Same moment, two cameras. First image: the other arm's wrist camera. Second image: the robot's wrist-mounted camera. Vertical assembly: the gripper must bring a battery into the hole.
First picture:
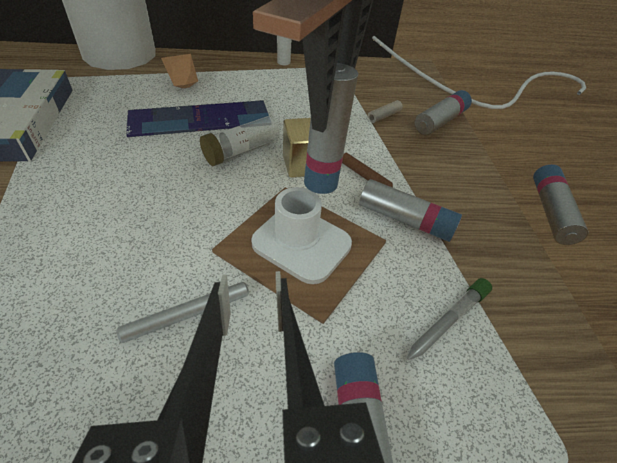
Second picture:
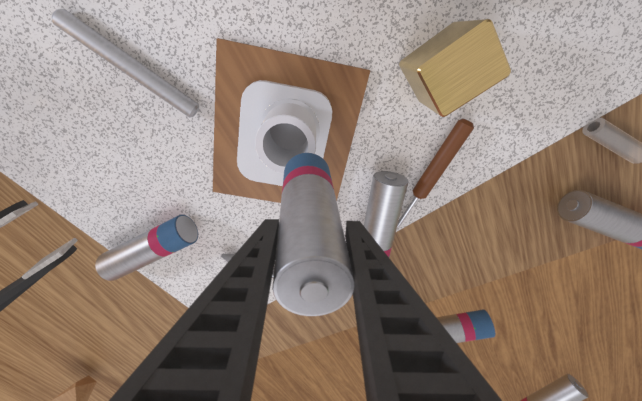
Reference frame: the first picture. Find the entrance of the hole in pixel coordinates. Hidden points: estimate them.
(298,202)
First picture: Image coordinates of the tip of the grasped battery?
(320,183)
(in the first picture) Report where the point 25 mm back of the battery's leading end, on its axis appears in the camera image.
(325,148)
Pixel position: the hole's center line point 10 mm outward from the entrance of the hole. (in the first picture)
(299,190)
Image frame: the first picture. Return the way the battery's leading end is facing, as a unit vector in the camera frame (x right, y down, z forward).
[-0.09, 0.70, 0.70]
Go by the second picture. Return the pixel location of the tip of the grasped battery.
(306,174)
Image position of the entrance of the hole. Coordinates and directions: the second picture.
(285,145)
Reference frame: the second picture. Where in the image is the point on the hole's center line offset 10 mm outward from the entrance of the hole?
(283,153)
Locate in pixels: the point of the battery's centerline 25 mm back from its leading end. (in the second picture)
(308,201)
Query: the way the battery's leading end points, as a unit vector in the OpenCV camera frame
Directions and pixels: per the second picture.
[-0.05, -0.49, 0.87]
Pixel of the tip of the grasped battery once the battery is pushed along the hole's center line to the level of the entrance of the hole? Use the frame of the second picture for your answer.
(307,164)
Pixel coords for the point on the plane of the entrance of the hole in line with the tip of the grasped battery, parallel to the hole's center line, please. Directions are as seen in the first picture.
(319,197)
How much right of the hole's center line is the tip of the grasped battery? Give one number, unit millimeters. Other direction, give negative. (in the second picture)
12
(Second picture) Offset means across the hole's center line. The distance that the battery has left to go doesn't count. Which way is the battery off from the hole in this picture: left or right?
right
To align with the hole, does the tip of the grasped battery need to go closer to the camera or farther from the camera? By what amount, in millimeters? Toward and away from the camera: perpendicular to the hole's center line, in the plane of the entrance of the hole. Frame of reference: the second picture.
8 mm closer
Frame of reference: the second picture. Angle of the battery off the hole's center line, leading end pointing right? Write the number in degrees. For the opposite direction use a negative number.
-3
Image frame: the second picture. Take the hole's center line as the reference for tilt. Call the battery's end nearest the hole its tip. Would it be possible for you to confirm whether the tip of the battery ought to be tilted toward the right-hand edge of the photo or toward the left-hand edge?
It ought to be tilted toward the right-hand edge.
